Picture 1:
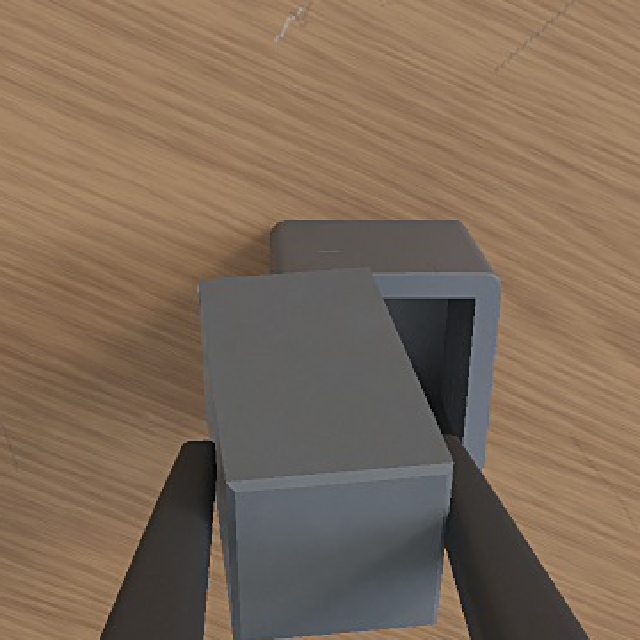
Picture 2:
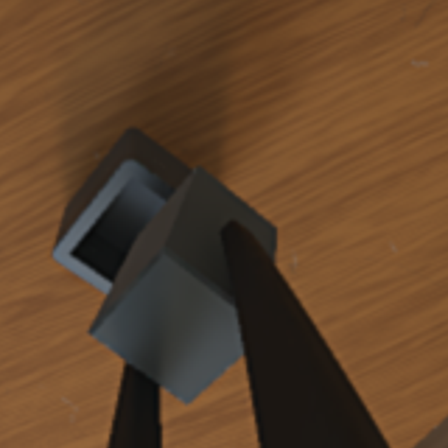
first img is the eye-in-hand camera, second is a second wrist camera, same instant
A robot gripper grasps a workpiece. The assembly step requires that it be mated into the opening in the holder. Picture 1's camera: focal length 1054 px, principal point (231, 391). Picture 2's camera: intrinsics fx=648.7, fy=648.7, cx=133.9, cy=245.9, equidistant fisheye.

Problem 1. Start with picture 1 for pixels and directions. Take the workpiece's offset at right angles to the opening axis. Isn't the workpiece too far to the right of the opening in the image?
No
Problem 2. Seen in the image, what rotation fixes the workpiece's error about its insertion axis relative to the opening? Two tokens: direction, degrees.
clockwise 1.6
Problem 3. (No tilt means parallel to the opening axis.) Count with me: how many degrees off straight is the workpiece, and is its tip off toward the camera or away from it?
10.6 degrees, toward the camera.
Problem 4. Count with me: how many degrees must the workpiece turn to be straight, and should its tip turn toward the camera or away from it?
10.6 degrees, away from the camera.
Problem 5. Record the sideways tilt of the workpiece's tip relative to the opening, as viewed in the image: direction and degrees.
Left, 4.9°
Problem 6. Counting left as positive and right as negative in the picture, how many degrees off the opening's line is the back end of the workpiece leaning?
-4.9°
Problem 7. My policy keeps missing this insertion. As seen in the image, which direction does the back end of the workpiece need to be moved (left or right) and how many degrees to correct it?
Left, 4.9 degrees
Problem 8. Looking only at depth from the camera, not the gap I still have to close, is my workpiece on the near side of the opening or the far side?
It's on the near side.
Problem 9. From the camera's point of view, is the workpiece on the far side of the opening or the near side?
The near side
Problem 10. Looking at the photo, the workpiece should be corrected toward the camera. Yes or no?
No
